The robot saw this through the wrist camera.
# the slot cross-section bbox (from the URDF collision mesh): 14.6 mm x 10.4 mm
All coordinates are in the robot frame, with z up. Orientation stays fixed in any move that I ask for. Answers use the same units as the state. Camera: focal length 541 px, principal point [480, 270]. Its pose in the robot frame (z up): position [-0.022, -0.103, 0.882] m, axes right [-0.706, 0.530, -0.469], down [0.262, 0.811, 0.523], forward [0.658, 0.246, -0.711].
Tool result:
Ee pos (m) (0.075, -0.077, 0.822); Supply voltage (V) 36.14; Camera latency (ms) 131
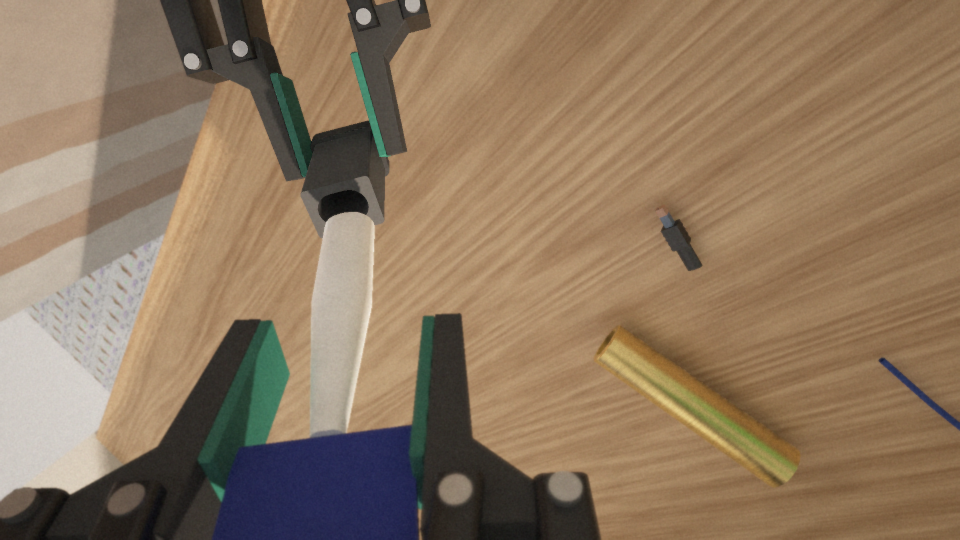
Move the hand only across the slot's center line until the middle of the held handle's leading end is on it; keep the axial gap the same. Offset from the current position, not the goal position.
(0.001, -0.002, 0.001)
